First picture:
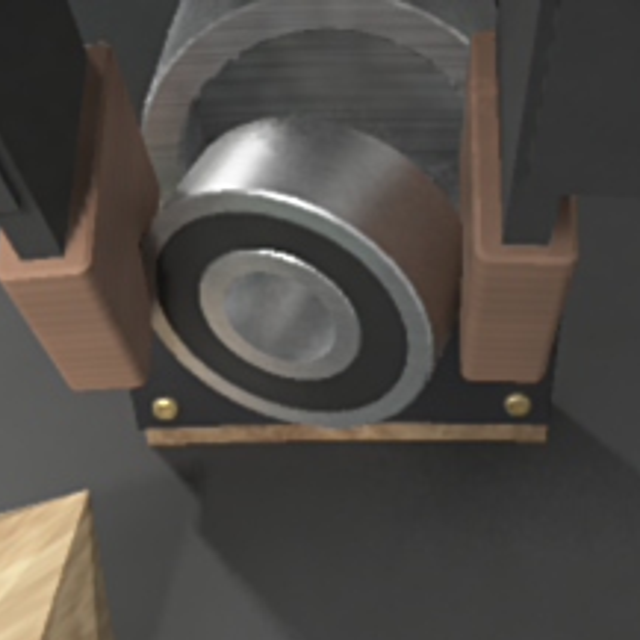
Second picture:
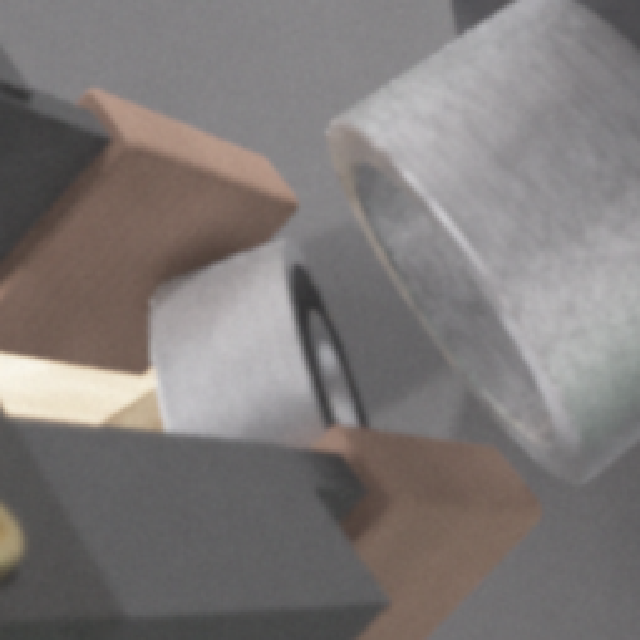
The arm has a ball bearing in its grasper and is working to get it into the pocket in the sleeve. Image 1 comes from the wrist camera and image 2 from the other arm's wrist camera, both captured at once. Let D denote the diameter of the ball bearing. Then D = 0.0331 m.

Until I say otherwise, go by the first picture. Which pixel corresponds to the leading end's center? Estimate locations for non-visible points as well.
(326, 241)
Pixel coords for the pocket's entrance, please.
(329, 158)
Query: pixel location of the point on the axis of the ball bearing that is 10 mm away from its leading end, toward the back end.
(290, 299)
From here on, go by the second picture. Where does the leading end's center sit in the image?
(340, 397)
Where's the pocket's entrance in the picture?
(449, 304)
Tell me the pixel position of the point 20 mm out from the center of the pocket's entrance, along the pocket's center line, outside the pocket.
(280, 426)
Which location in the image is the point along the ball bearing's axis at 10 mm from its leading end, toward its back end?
(243, 433)
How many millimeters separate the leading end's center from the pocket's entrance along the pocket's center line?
13.6 mm
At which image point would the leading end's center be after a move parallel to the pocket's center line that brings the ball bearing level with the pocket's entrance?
(452, 316)
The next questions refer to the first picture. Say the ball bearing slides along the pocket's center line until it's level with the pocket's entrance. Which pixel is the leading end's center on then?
(331, 177)
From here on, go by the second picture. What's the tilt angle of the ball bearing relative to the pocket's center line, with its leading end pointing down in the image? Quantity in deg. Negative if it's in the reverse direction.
16
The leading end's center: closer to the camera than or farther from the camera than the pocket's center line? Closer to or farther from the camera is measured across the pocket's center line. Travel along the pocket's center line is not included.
farther
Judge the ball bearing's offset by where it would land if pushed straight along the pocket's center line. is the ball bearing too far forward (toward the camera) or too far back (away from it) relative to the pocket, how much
too far back, 2.3 mm
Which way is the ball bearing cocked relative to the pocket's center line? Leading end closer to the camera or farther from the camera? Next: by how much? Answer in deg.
closer, 13°
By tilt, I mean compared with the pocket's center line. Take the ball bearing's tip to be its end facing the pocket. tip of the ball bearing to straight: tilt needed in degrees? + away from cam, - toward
+13°
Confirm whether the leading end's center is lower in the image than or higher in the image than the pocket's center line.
lower
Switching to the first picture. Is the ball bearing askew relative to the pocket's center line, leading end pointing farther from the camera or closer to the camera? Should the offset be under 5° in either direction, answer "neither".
closer
